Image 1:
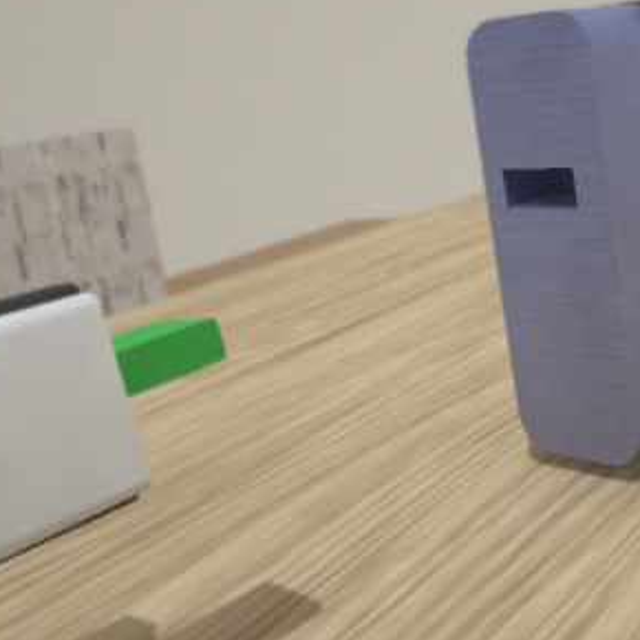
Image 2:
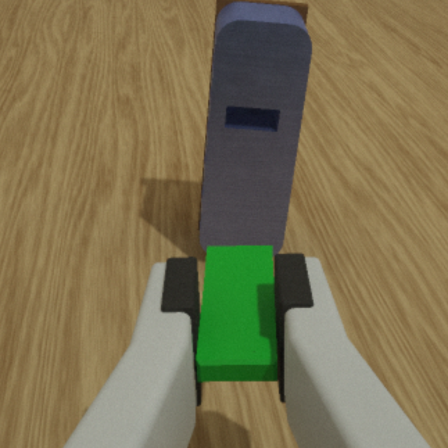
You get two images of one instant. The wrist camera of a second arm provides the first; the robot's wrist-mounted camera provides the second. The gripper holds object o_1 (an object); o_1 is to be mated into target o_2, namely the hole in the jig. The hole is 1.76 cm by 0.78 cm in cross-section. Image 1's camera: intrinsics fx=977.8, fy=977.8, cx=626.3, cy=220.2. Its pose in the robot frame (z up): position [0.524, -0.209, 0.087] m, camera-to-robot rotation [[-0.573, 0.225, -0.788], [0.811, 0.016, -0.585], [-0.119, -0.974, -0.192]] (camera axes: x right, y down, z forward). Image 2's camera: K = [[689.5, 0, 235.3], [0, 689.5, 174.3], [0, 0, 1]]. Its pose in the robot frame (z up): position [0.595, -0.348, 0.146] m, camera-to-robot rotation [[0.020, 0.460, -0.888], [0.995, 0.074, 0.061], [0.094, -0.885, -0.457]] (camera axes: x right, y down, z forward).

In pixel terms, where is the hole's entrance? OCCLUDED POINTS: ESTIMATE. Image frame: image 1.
[539, 188]
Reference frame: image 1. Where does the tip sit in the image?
[196, 337]
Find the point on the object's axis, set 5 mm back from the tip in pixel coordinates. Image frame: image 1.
[161, 350]
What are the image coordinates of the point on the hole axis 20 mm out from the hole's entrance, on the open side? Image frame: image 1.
[464, 211]
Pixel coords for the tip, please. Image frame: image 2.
[240, 253]
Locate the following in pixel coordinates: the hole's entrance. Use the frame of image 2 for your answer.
[252, 118]
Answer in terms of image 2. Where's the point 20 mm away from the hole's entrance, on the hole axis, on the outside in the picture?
[255, 144]
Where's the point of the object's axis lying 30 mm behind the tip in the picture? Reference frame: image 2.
[237, 339]
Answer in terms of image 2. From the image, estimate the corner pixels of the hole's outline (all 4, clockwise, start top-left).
[226, 105], [280, 110], [277, 131], [224, 127]
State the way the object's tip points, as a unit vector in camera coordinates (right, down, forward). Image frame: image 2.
[0.02, -0.48, 0.87]
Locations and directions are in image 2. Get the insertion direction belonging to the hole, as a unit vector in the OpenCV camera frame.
[-0.02, -0.46, 0.89]
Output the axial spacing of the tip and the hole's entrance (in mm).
69.2 mm
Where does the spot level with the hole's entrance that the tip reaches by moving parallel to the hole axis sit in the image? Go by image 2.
[234, 136]
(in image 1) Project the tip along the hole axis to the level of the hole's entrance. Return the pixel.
[523, 223]
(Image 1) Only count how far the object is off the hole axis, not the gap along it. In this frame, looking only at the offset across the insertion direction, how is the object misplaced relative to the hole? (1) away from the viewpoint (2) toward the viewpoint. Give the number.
1
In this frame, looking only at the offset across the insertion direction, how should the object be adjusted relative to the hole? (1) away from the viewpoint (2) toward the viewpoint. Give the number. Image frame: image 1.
2
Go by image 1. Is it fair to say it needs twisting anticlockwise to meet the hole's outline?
No
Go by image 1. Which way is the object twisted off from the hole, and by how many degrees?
Counterclockwise, 7°
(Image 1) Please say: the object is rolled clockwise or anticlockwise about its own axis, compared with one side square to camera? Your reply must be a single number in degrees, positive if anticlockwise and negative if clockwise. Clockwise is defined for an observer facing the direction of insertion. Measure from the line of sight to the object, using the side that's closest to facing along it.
-9
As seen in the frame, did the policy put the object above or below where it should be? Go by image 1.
Below
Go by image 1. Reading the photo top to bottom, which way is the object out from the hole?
Toward the bottom
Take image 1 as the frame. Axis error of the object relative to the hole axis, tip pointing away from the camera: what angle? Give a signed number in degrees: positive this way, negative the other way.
-3
